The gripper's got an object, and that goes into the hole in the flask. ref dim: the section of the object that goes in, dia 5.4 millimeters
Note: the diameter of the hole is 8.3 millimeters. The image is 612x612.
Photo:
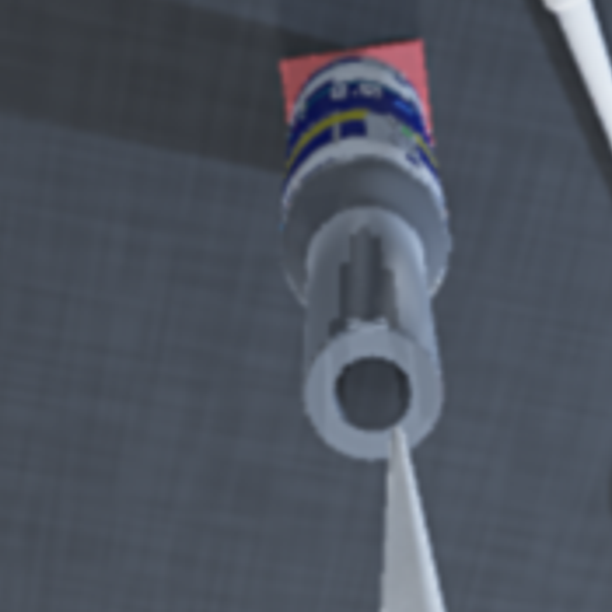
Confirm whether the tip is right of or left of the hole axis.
Right
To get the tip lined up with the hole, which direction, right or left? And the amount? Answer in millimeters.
2 mm left
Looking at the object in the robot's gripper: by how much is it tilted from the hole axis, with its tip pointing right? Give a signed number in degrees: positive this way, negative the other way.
0.0
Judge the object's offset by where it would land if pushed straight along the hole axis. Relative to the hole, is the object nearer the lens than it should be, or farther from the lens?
Nearer
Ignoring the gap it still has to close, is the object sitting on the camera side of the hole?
Yes
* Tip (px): (396, 432)
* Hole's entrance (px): (372, 394)
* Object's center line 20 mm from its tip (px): (403, 515)
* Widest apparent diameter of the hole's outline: 80 px
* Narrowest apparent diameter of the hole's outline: 76 px
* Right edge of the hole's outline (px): (412, 391)
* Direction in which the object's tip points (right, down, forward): [-0.01, -0.50, 0.87]
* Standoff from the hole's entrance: 15 mm
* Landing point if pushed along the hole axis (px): (392, 379)
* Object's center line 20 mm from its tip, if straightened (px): (403, 515)
